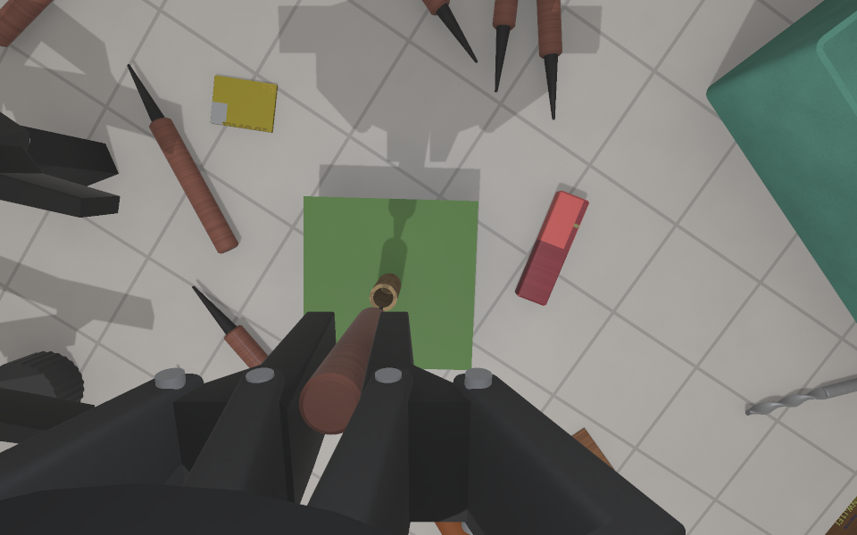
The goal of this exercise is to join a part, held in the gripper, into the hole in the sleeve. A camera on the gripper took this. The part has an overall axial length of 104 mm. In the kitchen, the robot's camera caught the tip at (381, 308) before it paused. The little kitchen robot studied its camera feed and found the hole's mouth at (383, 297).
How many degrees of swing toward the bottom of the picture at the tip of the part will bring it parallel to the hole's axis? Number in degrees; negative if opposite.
-2
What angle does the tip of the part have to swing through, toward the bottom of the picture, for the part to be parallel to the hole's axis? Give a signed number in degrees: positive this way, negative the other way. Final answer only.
-2
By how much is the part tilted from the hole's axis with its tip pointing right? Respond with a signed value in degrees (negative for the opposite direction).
0
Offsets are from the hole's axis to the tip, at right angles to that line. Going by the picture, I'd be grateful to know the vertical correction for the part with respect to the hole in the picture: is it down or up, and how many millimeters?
Up, 3 mm
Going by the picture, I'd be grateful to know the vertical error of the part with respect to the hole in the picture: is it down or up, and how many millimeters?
Down, 3 mm
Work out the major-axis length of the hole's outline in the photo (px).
20
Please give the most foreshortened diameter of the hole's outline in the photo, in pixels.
20
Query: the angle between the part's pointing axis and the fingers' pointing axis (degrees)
10
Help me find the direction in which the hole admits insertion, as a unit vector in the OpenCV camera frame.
[0.00, -0.12, 0.99]
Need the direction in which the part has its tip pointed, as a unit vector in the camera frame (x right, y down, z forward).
[0.00, -0.09, 1.00]
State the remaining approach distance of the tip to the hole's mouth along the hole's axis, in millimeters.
Can't tell exactly from nearly end-on: probably 4 to 25 mm. A side view would settle it.
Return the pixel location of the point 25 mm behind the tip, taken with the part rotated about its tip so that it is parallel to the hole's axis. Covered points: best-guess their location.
(374, 322)
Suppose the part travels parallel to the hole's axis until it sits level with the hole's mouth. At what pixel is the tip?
(382, 304)
